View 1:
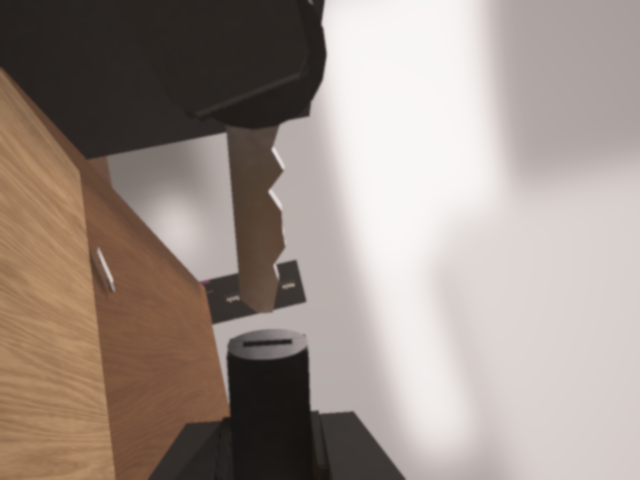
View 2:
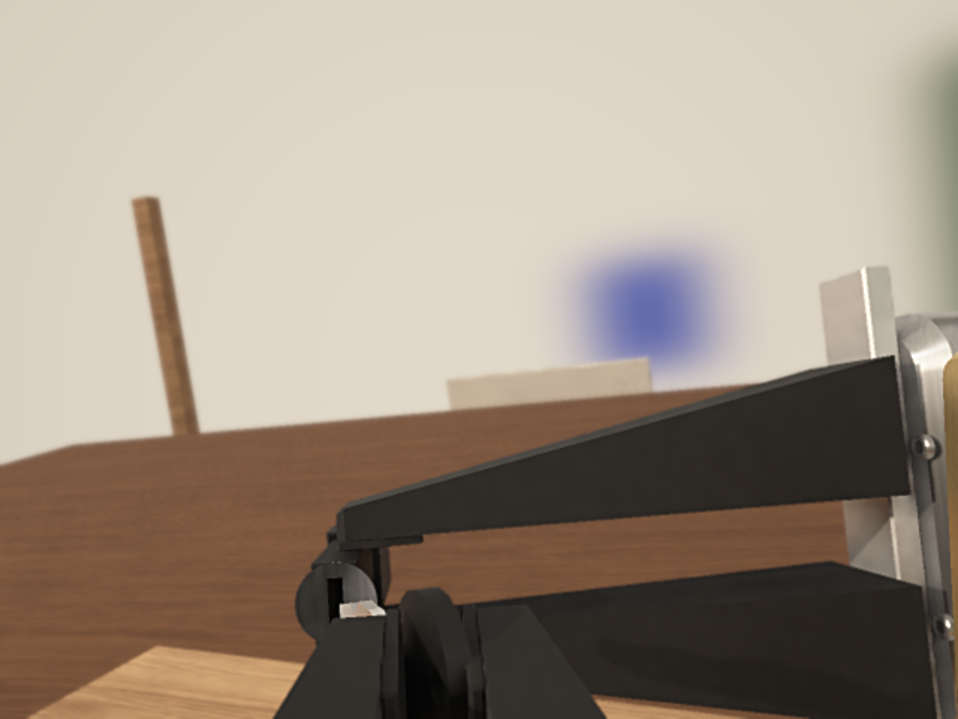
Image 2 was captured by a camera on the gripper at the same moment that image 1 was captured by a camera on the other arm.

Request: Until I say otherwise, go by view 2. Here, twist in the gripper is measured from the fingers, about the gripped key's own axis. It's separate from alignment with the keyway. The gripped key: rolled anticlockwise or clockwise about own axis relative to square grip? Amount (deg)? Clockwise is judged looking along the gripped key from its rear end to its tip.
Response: 0°

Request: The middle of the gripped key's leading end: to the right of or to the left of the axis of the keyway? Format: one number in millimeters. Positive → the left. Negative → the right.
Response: -2.3

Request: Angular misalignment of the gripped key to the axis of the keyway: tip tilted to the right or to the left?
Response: Left

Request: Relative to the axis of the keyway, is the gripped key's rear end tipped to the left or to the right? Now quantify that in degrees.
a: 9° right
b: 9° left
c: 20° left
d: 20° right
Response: d

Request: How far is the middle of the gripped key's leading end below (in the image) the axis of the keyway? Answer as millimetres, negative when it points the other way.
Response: -0.1

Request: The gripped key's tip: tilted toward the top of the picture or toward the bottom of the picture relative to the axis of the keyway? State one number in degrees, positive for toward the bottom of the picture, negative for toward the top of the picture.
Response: 1

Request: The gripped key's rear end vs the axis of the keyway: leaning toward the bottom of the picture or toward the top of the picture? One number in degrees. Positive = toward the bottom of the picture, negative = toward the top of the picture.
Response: -1
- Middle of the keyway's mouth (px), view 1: [267, 343]
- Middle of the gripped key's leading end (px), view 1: [265, 309]
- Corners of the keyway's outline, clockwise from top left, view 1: [243, 341], [292, 338], [292, 344], [242, 347]
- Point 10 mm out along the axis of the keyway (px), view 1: [265, 285]
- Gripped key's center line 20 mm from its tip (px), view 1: [259, 198]
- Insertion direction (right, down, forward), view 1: [0.03, 0.98, 0.20]
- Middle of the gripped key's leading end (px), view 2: [345, 611]
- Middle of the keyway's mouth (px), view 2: [336, 603]
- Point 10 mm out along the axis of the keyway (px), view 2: [328, 616]
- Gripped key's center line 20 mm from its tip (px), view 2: [381, 636]
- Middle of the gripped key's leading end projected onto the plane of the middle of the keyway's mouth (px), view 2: [350, 602]
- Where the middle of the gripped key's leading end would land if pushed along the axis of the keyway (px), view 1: [267, 348]

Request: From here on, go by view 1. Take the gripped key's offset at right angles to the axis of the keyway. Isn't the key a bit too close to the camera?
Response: Yes

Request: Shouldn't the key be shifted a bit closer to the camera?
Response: No
